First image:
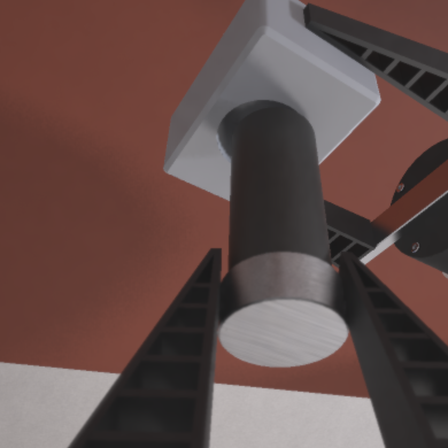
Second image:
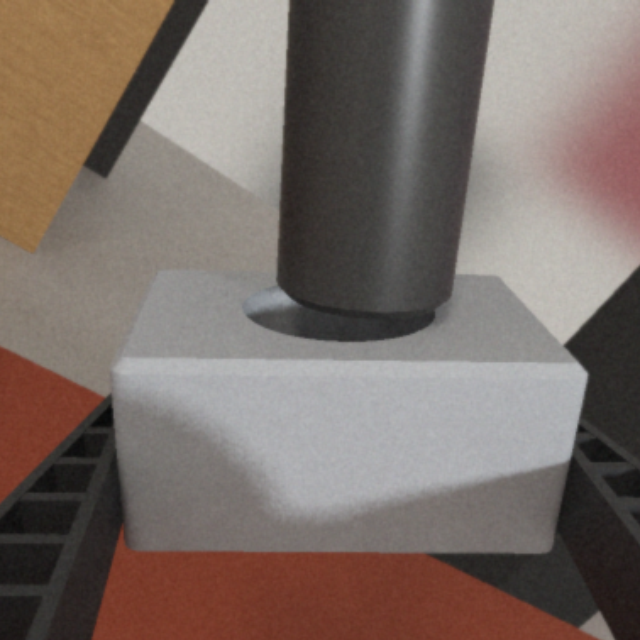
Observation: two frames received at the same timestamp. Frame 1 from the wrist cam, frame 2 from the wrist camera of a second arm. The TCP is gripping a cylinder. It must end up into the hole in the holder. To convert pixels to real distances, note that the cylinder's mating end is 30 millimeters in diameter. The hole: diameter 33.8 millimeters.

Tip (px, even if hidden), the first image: [273, 139]
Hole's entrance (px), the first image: [262, 139]
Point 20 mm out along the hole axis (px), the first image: [263, 176]
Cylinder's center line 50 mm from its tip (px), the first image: [278, 244]
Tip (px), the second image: [362, 294]
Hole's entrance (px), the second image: [338, 307]
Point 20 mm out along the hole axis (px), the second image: [344, 191]
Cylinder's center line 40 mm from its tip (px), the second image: [387, 36]
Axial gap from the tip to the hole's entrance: 3.1 mm
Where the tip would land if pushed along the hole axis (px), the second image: [361, 311]
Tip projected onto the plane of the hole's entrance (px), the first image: [273, 134]
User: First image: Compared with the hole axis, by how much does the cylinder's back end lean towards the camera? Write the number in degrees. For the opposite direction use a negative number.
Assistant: 1.5
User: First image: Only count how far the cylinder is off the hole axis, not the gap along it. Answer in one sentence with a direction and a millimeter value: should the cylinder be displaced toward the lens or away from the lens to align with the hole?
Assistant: It should be displaced 2.0 mm away from the lens.
